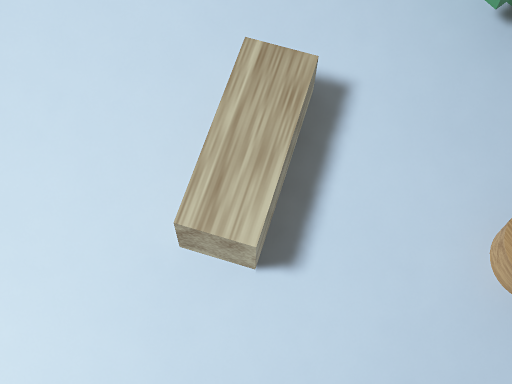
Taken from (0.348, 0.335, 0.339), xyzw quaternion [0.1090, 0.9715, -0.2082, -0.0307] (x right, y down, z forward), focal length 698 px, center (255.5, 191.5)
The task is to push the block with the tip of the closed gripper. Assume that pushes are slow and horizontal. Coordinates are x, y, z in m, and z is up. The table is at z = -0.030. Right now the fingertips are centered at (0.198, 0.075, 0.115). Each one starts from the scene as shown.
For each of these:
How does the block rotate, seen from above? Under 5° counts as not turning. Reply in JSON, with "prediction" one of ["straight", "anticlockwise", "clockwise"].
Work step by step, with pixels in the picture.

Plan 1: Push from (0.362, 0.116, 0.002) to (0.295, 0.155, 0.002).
Center of mass: (250, 150)
Path: (135, 97) to (267, 134)
Looking along the push, its line passes 0.005 m left of the center of mass.
Pushing on the left turns it clockwise.
Answer: {"prediction": "clockwise"}

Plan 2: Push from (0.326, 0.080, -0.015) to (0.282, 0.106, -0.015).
Center of mass: (250, 150)
Path: (189, 53) to (268, 74)
Looking along the push, its line passes 0.054 m left of the center of mass.
Pushing on the left turns it clockwise.
Answer: {"prediction": "clockwise"}

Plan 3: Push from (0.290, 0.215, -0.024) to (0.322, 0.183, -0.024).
Center of mass: (250, 150)
Path: (299, 249) to (230, 208)
Looking along the push, its line passes 0.032 m left of the center of mass.
Pushing on the left turns it clockwise.
Answer: {"prediction": "clockwise"}

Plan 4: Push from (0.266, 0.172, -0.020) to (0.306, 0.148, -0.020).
Center of mass: (250, 150)
Path: (322, 168) to (245, 146)
Looking along the push, its line passes 0.005 m right of the center of mass.
Pushing on the right turns it counterclockwise.
Answer: {"prediction": "anticlockwise"}

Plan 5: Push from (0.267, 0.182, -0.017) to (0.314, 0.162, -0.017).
Center of mass: (250, 150)
Path: (325, 181) to (236, 168)
Looking along the push, its line passes 0.010 m left of the center of mass.
Pushing on the left turns it clockwise.
Answer: {"prediction": "clockwise"}
